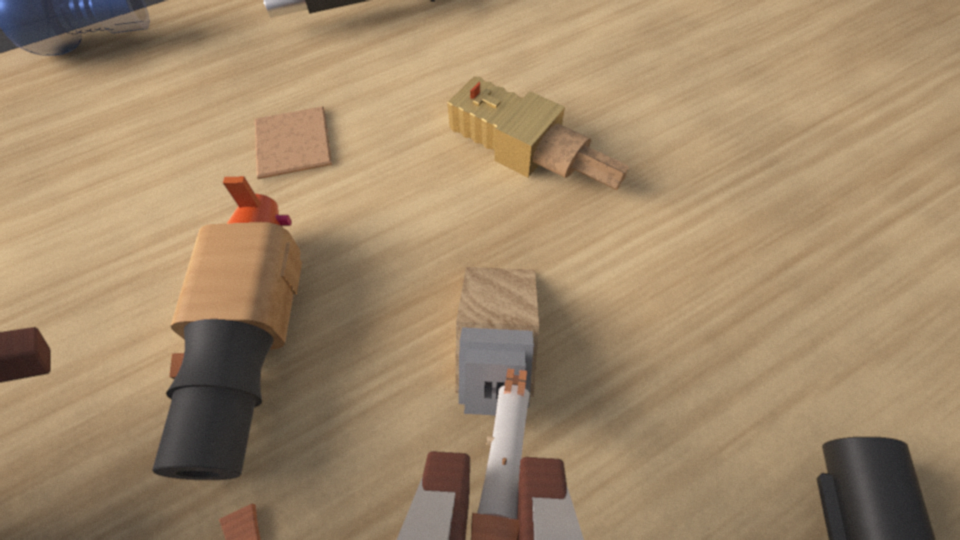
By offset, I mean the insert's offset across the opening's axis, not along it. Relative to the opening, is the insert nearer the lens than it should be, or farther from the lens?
Nearer
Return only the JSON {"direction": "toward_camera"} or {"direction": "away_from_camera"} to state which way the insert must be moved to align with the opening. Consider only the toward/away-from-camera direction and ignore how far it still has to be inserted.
{"direction": "away_from_camera"}
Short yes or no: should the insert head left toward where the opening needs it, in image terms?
Yes
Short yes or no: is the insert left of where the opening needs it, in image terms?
No
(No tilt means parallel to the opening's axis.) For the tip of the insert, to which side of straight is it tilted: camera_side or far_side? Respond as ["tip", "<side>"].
["tip", "camera_side"]
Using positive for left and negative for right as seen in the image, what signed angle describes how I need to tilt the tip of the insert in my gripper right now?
4.9°
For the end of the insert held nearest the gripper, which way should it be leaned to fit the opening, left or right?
right
